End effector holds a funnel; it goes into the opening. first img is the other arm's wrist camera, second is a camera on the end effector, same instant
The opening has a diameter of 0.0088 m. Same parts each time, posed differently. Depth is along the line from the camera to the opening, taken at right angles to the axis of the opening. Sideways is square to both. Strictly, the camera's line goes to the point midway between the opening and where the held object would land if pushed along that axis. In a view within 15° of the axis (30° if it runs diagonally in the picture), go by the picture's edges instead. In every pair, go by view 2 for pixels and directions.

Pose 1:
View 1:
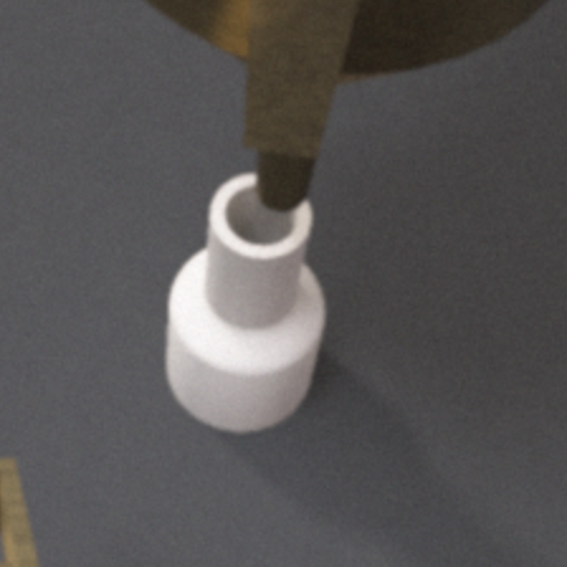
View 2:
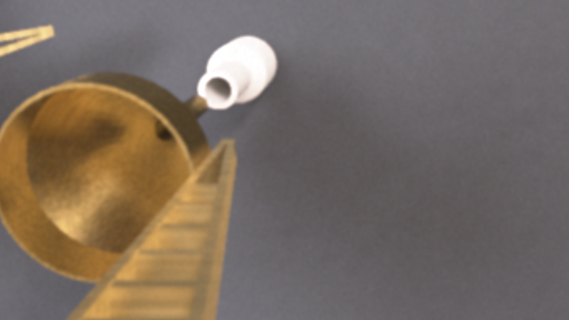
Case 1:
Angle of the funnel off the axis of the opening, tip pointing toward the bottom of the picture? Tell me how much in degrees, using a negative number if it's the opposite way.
0

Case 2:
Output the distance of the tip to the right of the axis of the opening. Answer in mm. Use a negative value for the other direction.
-2.9

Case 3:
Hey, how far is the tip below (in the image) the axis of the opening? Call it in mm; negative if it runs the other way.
1.9
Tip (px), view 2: (198, 104)

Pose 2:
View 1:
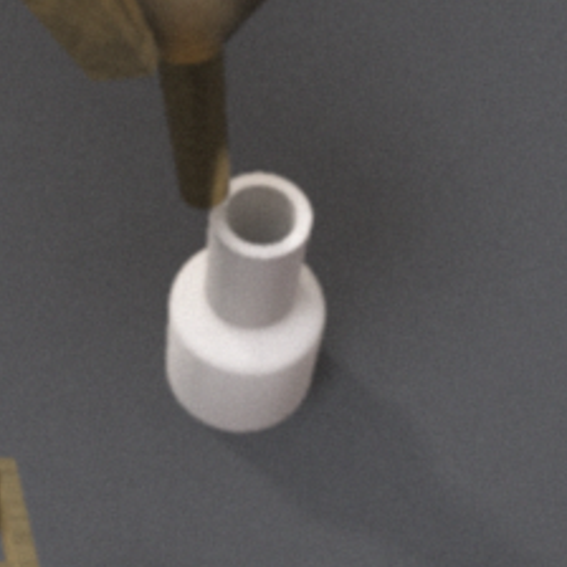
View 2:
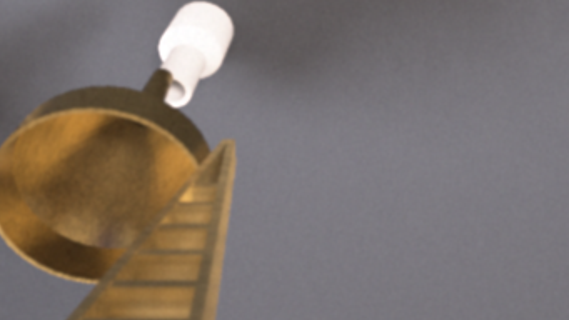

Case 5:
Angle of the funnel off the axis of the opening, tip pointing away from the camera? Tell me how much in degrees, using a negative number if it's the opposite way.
11

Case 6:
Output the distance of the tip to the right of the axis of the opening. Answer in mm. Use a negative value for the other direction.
-3.8

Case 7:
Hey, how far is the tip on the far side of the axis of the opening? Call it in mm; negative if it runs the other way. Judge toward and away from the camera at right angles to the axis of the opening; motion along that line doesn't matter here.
-5.8
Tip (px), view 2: (162, 77)
